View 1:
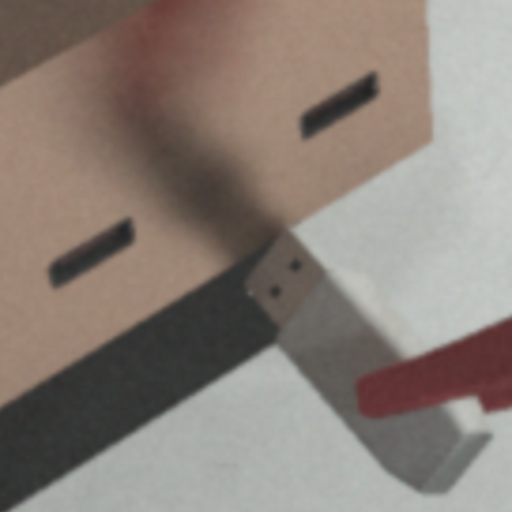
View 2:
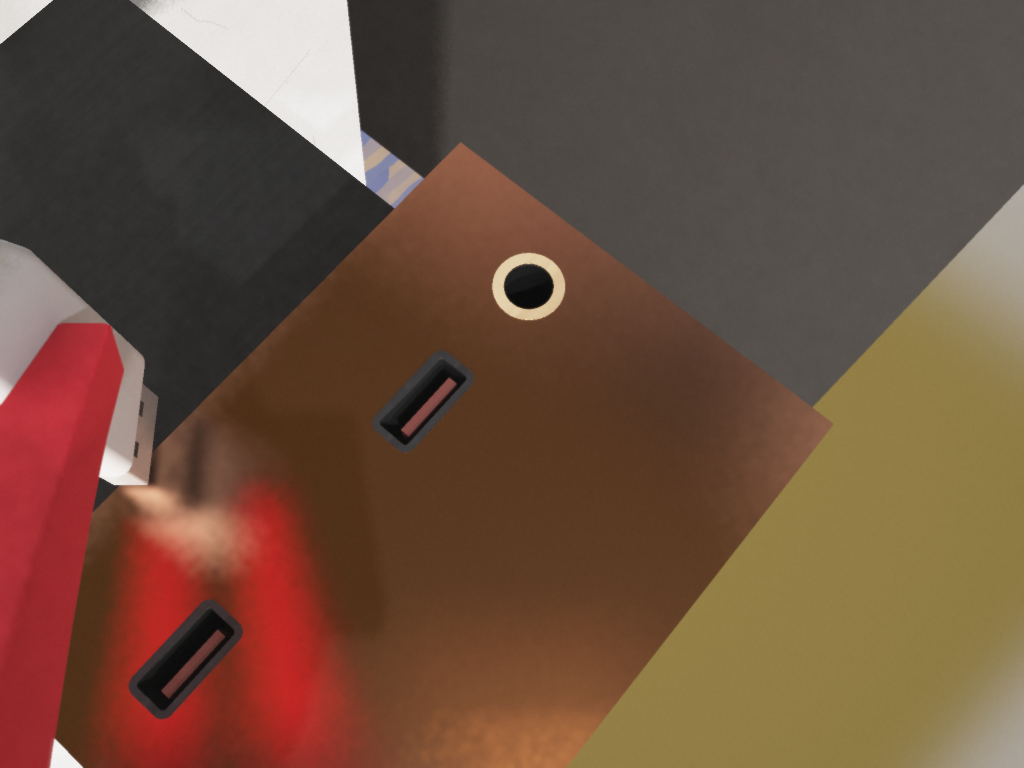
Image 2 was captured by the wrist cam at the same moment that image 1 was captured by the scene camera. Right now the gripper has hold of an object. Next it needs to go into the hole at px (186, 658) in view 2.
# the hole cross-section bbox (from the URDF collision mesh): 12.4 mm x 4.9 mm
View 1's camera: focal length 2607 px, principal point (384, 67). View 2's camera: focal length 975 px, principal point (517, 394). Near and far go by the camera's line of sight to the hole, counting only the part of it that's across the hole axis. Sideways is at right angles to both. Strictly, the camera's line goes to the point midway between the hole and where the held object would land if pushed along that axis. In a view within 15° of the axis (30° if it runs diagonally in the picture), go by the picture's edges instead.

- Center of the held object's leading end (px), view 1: (272, 256)
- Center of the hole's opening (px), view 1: (339, 105)
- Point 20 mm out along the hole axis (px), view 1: (420, 190)
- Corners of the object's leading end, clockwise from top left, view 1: (286, 224), (303, 228), (258, 287), (241, 284)
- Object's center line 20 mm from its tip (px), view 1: (349, 342)
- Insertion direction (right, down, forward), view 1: [-0.59, -0.61, 0.53]
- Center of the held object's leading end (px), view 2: (136, 440)
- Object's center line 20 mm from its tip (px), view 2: (69, 392)
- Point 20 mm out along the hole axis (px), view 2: (123, 649)
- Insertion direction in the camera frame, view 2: [0.00, 0.30, 0.95]
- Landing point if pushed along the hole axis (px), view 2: (139, 442)
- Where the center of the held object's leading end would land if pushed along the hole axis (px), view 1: (268, 251)
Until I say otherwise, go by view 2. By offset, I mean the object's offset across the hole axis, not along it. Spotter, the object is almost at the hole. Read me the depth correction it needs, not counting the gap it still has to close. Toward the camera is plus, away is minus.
+18.9 mm
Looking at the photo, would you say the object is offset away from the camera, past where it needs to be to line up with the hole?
Yes
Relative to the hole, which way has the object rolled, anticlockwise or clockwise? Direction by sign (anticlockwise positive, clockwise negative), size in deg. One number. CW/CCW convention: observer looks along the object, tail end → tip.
40
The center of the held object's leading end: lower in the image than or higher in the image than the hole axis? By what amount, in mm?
Higher, 21.6 mm
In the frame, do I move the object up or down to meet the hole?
down
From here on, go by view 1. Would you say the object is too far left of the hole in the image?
Yes
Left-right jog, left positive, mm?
-22.8 mm
